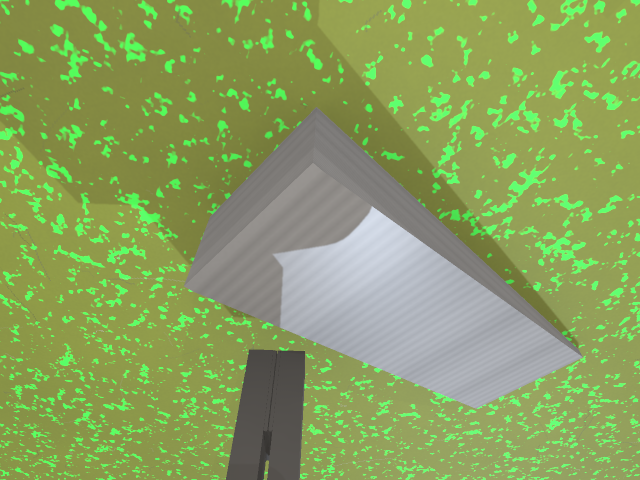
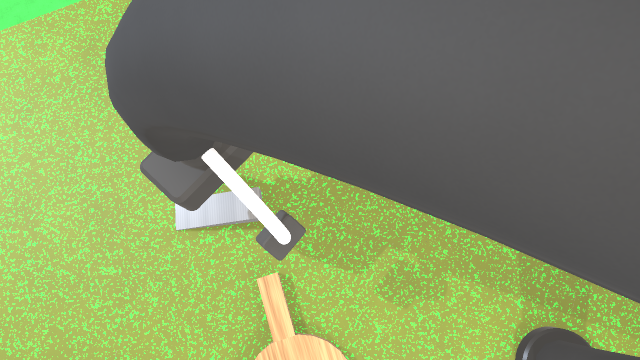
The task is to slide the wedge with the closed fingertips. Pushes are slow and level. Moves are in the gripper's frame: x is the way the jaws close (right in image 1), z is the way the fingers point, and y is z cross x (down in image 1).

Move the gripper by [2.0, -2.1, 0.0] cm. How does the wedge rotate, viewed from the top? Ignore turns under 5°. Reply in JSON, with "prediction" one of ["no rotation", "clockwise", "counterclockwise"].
{"prediction": "no rotation"}

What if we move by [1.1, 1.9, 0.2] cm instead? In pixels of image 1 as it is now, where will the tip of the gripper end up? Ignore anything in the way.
[314, 400]

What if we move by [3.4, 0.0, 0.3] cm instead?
[396, 361]

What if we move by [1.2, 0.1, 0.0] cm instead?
[319, 368]

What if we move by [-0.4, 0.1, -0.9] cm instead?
[258, 395]
